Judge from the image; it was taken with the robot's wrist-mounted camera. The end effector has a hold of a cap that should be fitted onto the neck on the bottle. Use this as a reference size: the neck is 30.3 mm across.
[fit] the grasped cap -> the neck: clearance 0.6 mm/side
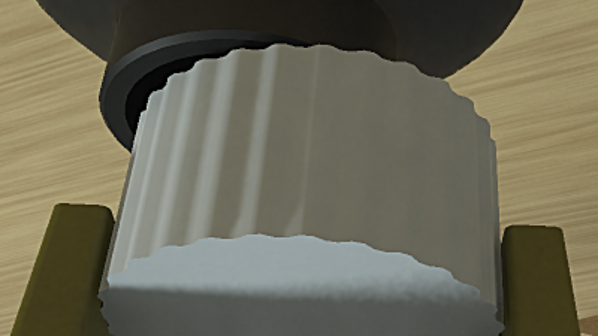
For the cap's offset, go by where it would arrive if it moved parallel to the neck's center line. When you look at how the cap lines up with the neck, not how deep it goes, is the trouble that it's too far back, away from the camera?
Yes
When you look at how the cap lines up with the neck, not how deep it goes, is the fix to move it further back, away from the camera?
No
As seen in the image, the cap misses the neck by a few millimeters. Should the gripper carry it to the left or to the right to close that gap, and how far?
To the left, 7 mm
